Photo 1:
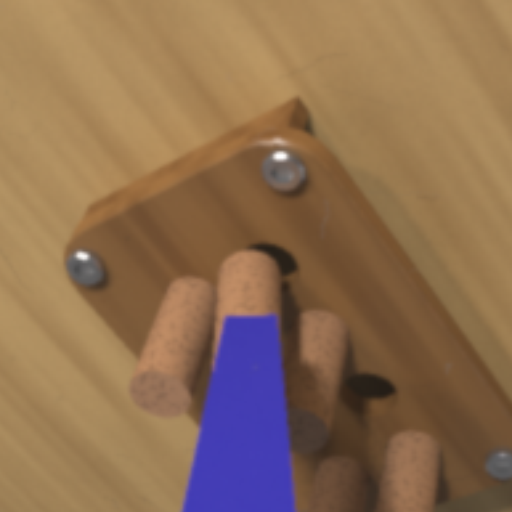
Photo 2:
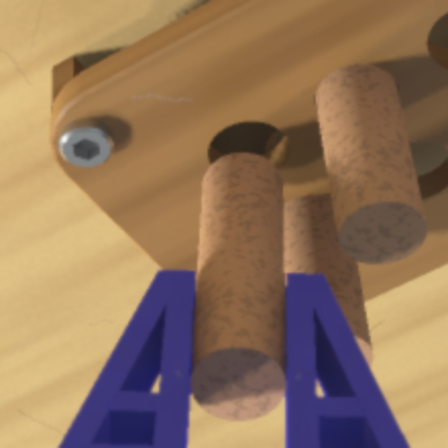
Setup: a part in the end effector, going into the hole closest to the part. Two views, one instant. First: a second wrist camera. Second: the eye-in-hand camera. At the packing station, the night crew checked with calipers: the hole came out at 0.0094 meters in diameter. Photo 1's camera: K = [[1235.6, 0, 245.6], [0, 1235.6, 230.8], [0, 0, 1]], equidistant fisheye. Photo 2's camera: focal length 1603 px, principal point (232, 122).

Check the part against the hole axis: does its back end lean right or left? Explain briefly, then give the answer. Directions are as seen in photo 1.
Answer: Leading end at (249, 277)
10 mm back along its center line: (248, 316)
If it were straight, that would be at (235, 320)
The difference has a component of 11.1 px right
At about 7.14 px/mm, that's 11.1 / 7.14 = 1.6 mm
Its back end leans asin(1.6 / 10) = 9° that way, so its leading end points left
Answer: Right
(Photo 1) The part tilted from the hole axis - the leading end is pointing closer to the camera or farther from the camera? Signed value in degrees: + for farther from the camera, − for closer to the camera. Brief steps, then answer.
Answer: If it were straight, the part would be seen about 40° from end-on
It's seen about 33° from end-on
Its back end leans 40 - 33 = 7° closer to the camera, so its leading end points farther from the camera
Answer: 7
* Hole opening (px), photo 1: (268, 268)
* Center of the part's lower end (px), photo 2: (243, 186)
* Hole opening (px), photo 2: (248, 151)
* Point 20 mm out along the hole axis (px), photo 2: (263, 281)
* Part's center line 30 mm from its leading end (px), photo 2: (238, 356)
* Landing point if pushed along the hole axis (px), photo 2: (240, 165)
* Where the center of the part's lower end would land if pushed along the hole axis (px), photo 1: (254, 262)
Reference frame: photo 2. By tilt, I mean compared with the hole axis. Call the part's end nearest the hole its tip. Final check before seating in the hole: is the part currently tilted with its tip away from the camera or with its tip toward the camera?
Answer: It is tilted with its tip 11° away from the camera.
